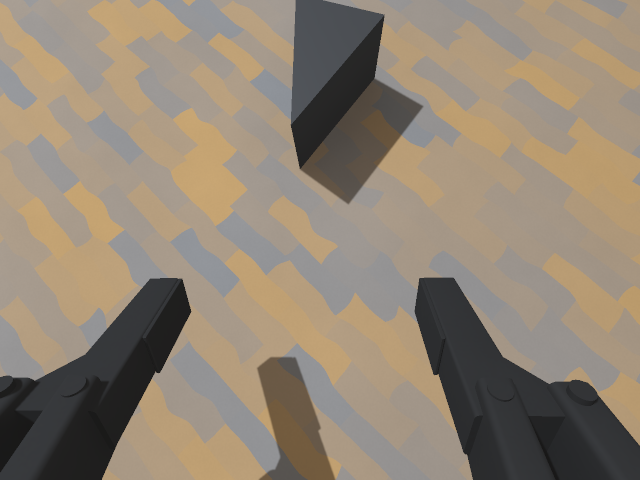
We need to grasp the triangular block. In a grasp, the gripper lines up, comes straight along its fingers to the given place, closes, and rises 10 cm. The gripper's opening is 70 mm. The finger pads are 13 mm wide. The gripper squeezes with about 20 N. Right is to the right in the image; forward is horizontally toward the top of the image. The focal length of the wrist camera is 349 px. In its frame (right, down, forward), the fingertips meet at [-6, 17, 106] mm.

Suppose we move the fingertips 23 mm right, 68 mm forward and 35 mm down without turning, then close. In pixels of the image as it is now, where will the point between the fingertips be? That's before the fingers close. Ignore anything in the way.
[360, 150]

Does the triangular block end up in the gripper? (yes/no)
yes

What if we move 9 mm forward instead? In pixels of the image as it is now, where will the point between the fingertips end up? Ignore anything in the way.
[300, 267]

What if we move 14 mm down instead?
[304, 299]

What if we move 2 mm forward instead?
[300, 287]

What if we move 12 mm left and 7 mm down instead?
[265, 297]

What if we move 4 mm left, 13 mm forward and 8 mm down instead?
[292, 257]

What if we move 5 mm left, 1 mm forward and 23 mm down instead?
[292, 299]
